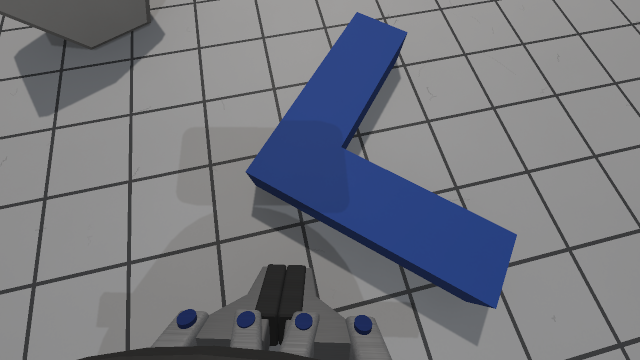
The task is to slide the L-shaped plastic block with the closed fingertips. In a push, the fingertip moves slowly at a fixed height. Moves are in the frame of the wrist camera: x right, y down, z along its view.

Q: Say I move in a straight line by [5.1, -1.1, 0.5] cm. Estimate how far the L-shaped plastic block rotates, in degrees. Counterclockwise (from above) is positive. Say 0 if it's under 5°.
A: 15
